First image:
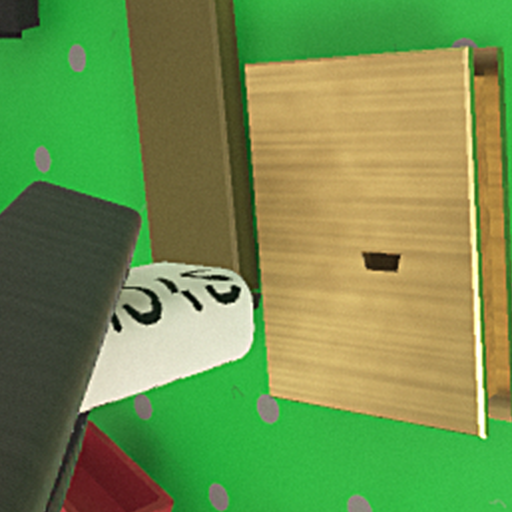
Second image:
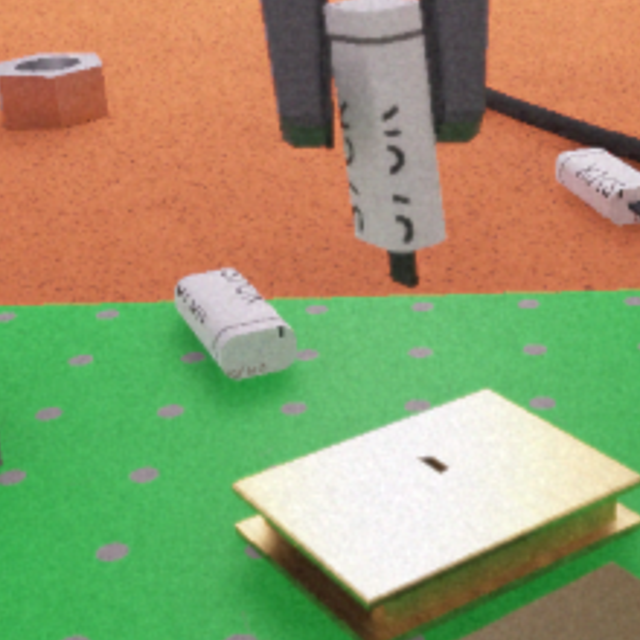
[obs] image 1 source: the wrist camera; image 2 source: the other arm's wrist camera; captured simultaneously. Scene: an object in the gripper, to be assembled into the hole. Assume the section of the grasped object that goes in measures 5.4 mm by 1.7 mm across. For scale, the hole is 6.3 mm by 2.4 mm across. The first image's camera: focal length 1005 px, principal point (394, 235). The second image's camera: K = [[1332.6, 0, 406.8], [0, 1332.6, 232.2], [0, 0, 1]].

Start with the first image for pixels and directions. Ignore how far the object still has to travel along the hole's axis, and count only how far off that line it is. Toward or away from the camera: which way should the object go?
Away from the camera
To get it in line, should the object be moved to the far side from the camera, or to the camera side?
To the far side from the camera, 3.6 mm.
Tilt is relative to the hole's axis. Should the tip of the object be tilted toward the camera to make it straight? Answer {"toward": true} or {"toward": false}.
{"toward": true}
